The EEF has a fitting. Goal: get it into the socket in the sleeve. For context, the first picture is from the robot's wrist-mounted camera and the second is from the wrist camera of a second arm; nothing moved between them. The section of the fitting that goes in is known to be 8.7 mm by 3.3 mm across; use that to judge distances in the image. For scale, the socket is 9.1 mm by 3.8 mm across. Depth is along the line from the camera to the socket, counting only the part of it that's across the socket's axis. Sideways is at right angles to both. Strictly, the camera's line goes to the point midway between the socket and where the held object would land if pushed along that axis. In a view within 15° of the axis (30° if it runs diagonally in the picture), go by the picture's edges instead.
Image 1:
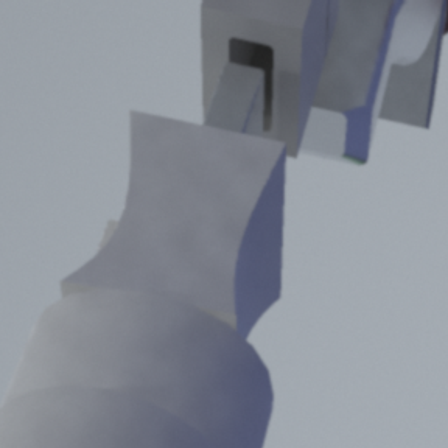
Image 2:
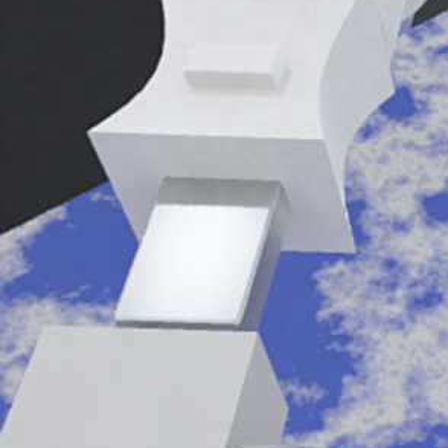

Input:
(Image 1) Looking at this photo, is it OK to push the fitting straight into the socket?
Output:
Yes. It's lined up and straight, so push it straight in.
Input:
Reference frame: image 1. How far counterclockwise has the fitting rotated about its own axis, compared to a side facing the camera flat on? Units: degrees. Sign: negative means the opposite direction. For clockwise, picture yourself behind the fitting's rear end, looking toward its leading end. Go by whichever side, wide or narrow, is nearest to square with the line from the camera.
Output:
14
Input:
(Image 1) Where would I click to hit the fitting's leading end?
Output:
(244, 106)
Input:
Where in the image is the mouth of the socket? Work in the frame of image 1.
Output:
(250, 86)
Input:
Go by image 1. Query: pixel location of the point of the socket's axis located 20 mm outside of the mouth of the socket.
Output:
(198, 240)
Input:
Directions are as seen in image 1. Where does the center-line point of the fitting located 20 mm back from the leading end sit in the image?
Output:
(192, 265)
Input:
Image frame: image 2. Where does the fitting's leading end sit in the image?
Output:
(182, 336)
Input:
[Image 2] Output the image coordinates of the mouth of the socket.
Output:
(171, 368)
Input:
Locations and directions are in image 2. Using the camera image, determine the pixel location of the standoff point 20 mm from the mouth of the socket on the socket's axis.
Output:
(239, 159)
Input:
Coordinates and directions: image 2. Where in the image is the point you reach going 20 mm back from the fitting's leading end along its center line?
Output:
(247, 135)
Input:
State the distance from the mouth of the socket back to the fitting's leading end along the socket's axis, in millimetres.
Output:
2.8
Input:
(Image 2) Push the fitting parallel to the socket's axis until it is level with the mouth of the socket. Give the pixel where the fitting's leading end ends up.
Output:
(171, 368)
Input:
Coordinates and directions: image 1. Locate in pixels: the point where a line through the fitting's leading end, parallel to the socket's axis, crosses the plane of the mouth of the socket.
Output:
(251, 86)
